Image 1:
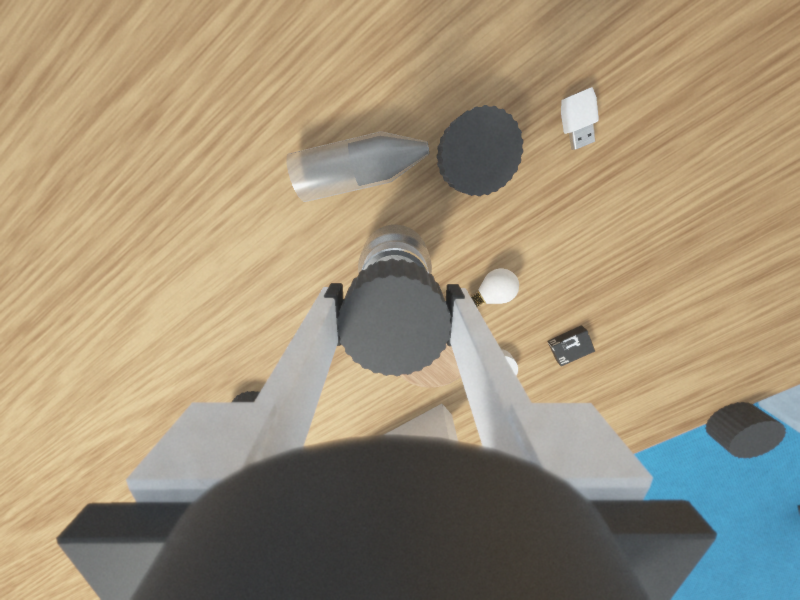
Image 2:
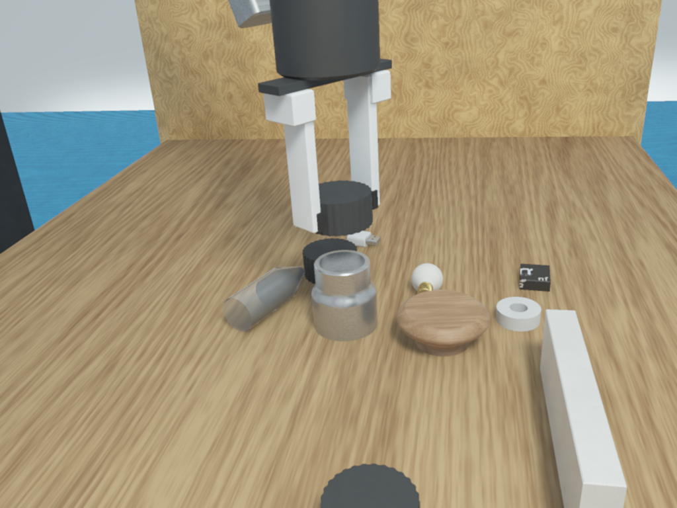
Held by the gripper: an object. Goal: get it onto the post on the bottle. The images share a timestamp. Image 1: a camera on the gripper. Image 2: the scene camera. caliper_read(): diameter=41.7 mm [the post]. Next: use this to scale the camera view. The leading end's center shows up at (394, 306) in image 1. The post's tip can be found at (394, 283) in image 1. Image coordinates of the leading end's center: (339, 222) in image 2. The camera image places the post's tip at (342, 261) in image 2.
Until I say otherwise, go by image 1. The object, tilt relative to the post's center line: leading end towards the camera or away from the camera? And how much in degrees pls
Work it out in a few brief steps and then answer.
Leading end at (394, 306)
20 mm back along its center line: (394, 325)
If it were straight, that would be at (394, 325)
The difference has a component of 0.1 px towards the camera
At about 2.04 px/mm, that's 0.1 / 2.04 = 0.0 mm
Its rear end leans asin(0.0 / 20) = 0° that way
Final answer: 0°

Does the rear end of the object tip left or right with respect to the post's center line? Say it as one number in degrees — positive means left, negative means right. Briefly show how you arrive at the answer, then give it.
Leading end at (394, 306)
20 mm back along its center line: (394, 325)
If it were straight, that would be at (394, 325)
The difference has a component of 0.1 px left
At about 2.33 px/mm, that's 0.1 / 2.33 = 0.0 mm
Its rear end leans asin(0.0 / 20) = 0° that way
Final answer: 0
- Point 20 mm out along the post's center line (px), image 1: (394, 296)
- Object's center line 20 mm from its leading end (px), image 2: (337, 196)
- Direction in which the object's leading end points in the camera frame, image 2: [0.06, 0.90, 0.43]
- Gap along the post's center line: 31.4 mm
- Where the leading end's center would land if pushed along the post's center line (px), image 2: (342, 261)
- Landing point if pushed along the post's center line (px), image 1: (394, 283)
